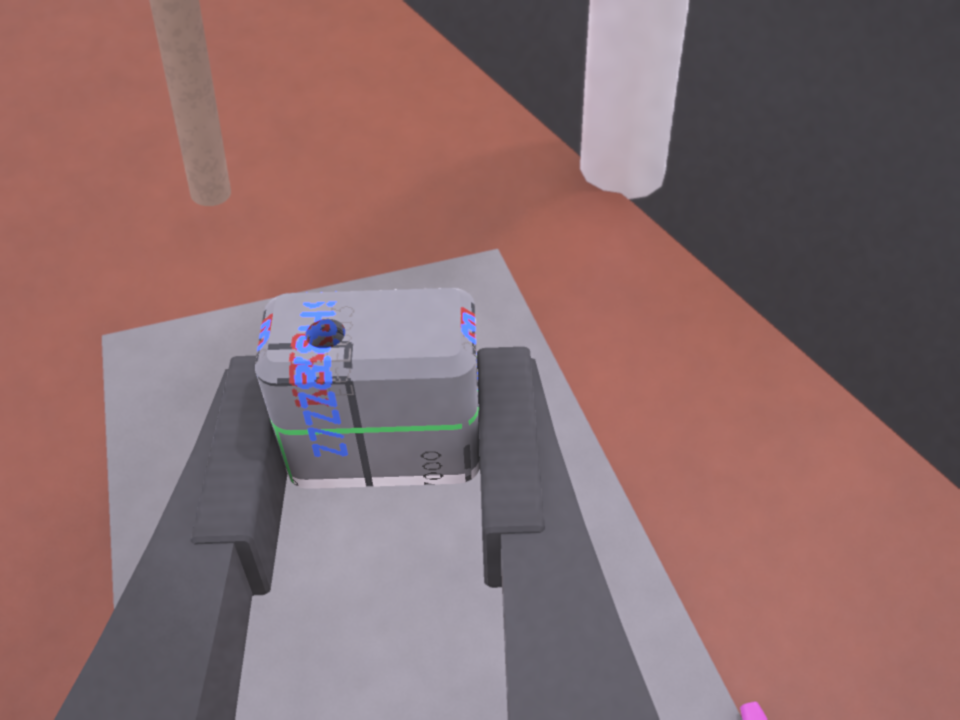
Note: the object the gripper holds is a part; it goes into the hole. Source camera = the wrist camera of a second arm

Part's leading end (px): (210, 192)
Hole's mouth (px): (325, 333)
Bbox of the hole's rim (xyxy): [305, 318, 345, 348]
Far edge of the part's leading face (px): (208, 180)
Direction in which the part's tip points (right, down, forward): [-0.07, 0.64, 0.77]
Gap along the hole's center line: 23.1 mm
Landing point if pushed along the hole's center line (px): (255, 339)
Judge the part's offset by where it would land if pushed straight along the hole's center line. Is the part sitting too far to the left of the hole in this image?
Yes
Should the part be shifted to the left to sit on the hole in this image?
No
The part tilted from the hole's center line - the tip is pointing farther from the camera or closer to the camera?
Farther
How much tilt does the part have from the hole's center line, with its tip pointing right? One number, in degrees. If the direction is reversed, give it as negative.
-5
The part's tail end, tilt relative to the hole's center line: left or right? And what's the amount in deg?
Right, 5 deg
